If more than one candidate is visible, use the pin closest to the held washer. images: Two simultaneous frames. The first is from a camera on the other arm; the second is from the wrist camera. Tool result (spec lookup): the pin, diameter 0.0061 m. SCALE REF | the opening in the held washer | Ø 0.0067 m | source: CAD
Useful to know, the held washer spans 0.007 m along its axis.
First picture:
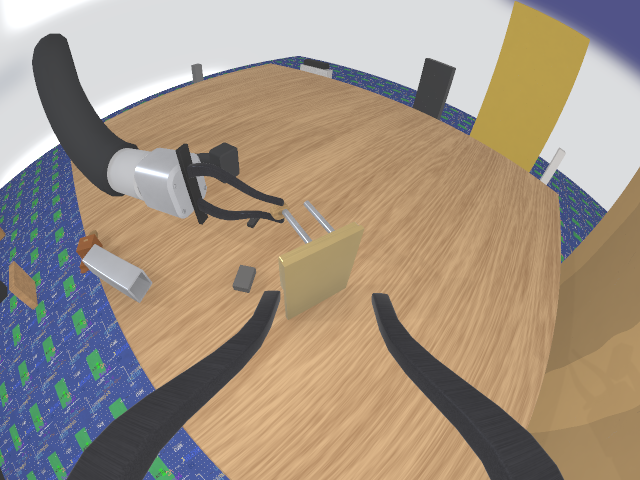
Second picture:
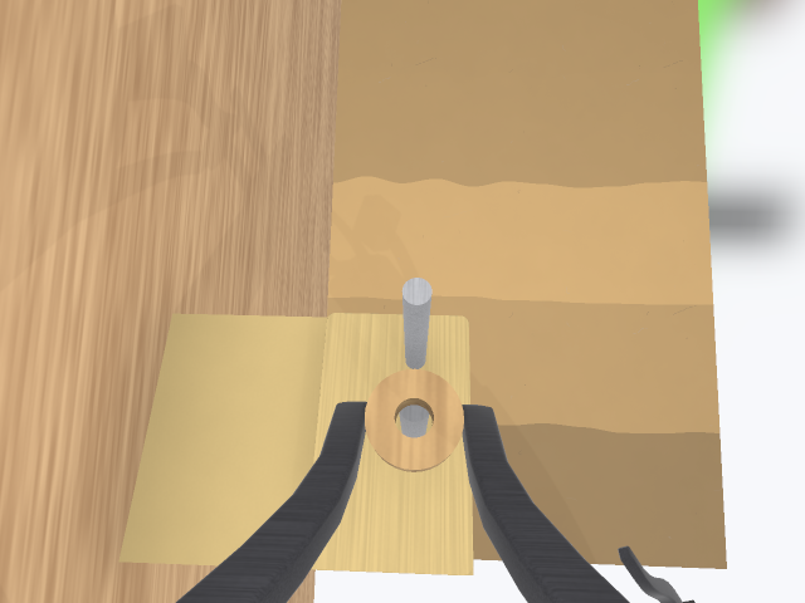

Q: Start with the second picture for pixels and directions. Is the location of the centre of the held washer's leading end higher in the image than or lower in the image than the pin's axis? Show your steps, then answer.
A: Leading end at (414, 423), pin at (414, 405)
Gap along the axis ≈ 0.1 mm
Pushed straight on, it lands at (414, 423)
Its miss has a component of 18.4 px toward the bottom of the picture
Scale that way ≈ 5.46 px/mm
Offset = 18.4 / 5.46 = 3.4 mm
So: lower
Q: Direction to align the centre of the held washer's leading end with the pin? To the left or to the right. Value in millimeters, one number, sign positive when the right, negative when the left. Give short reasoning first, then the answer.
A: Leading end at (414, 423), pin at (414, 405)
Gap along the axis ≈ 0.1 mm
Pushed straight on, it lands at (414, 423)
Its miss has a component of 0.6 px to the left
Scale that way ≈ 5.4 px/mm
Offset = 0.6 / 5.4 = 0.1 mm
So: 0.1
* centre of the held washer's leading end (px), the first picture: (281, 212)
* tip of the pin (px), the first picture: (284, 211)
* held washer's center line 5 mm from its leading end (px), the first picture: (278, 209)
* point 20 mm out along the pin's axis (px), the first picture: (274, 199)
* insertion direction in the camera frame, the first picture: [0.55, 0.67, -0.50]
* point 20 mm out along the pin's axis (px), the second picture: (415, 380)
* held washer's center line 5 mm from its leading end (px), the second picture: (414, 419)
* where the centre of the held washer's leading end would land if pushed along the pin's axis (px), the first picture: (281, 212)
